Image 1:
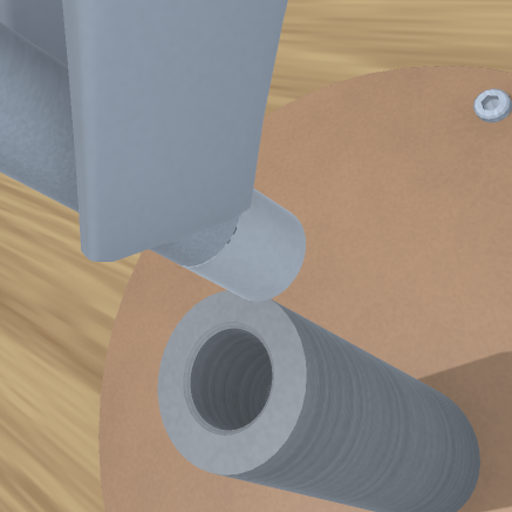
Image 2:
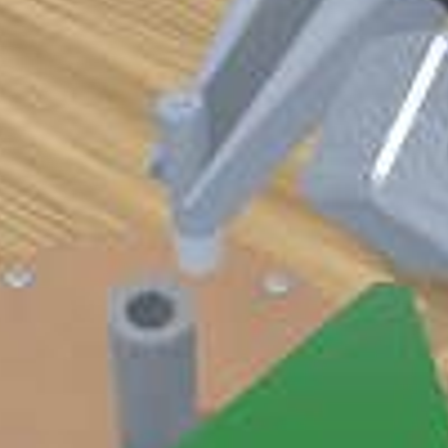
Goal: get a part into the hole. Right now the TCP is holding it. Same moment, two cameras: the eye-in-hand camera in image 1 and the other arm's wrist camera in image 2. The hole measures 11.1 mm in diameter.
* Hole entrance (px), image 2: [150, 308]
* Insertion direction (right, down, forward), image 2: [0.02, 0.61, 0.79]

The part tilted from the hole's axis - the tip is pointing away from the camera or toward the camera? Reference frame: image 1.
Toward

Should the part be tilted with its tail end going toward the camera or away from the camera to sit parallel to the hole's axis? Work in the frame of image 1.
Toward
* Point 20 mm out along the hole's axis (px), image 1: [111, 331]
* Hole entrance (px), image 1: [226, 376]
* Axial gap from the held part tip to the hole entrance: 7.0 mm
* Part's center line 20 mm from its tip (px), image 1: [136, 178]
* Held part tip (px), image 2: [201, 259]
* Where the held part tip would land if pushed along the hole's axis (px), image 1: [298, 274]

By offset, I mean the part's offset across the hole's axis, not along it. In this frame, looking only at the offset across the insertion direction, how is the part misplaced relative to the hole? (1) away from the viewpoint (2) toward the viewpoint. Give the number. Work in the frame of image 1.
2
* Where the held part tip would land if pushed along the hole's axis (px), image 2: [201, 279]
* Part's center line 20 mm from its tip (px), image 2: [191, 192]
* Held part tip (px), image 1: [266, 254]
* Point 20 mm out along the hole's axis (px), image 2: [147, 249]
